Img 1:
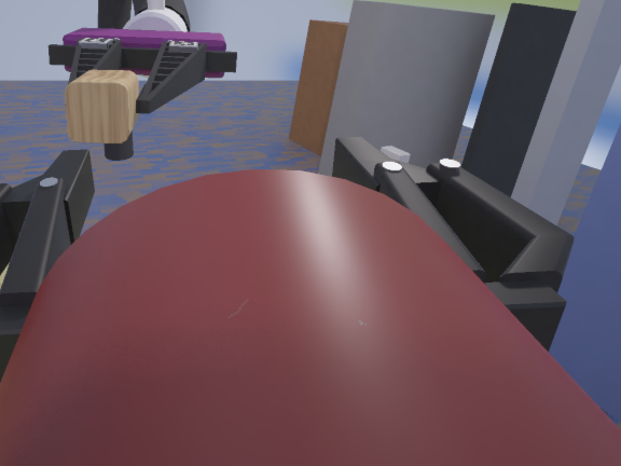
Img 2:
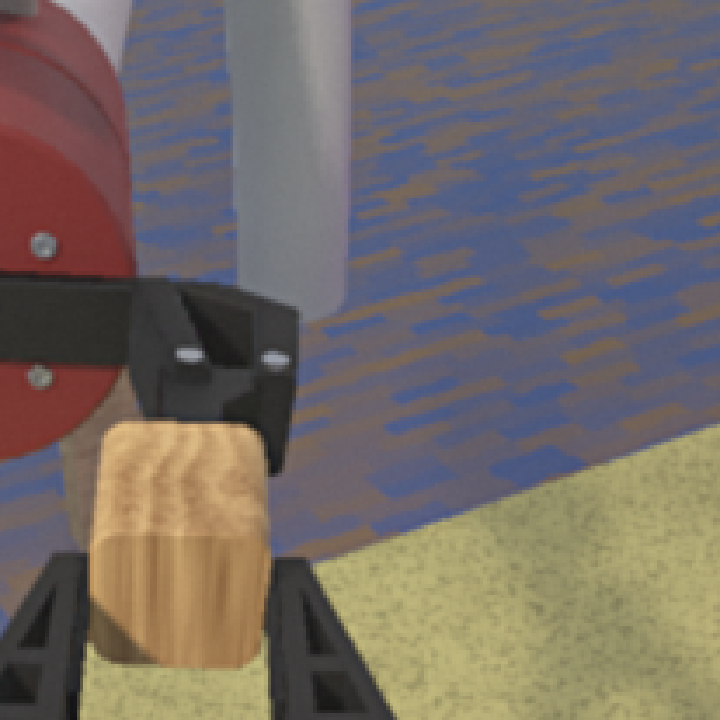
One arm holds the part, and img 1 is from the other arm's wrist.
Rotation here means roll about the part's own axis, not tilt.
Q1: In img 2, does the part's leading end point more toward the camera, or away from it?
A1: Away

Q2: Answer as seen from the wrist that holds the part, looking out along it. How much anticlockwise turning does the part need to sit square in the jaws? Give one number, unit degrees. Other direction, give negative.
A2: 1.2
